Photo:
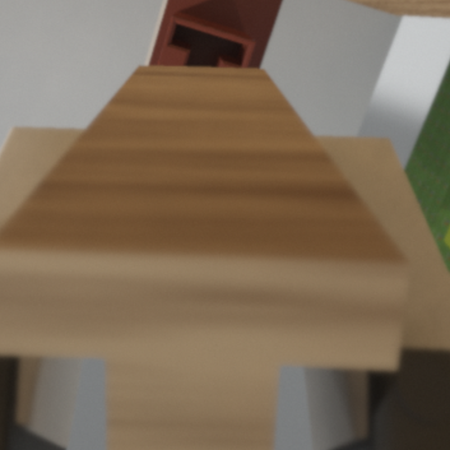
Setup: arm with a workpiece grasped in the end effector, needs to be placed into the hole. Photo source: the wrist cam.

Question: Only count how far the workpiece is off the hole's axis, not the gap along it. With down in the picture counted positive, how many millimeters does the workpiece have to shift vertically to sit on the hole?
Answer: -2 mm
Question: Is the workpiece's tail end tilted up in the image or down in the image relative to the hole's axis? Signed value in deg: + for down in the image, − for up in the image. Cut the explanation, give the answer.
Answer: 1
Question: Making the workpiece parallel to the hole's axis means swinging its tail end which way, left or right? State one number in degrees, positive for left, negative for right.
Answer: -1
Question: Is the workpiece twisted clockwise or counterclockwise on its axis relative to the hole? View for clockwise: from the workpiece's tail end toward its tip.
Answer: counterclockwise
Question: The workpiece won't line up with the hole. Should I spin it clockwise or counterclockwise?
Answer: Spin it 16° clockwise.
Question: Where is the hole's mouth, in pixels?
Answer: (201, 70)
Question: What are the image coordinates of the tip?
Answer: (199, 127)
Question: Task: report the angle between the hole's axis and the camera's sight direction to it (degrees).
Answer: 9
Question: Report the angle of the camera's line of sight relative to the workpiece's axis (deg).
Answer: 16
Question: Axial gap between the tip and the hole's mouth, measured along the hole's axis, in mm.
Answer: Can't tell exactly when looking along the axis: roughly 56 to 74 mm. A side view would settle it.
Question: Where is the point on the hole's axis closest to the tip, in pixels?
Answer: (202, 117)
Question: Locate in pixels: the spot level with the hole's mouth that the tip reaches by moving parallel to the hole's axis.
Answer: (199, 76)
